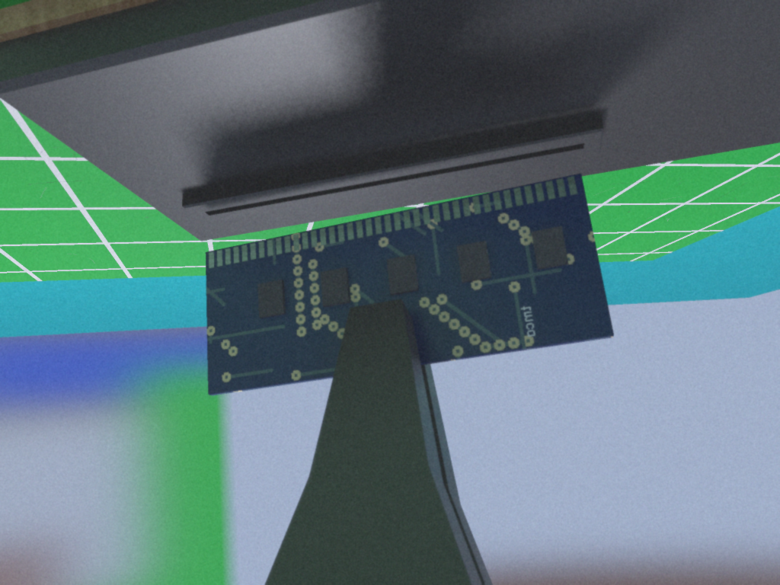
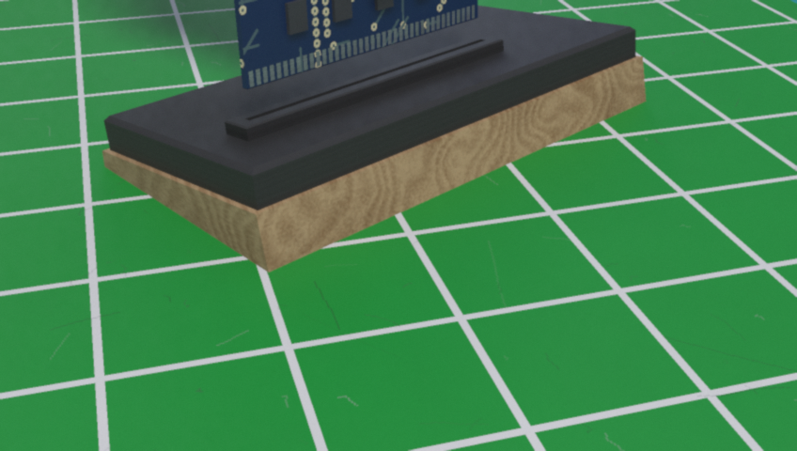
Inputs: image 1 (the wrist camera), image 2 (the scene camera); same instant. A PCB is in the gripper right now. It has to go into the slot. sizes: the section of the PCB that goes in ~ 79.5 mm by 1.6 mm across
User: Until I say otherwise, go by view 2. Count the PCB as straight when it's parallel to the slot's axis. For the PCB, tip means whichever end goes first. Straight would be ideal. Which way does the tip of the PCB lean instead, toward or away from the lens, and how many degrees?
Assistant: Away from the lens, 2°

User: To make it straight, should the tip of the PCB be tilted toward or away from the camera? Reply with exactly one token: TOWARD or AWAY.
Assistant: TOWARD

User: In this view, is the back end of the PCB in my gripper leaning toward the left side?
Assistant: No

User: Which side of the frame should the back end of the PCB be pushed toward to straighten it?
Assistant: Left

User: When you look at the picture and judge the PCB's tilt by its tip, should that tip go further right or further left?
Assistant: The tip should go further right.

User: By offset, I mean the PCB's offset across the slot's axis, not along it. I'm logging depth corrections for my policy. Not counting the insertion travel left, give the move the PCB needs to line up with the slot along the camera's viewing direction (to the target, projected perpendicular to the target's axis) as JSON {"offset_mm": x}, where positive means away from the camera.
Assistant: {"offset_mm": 1.5}
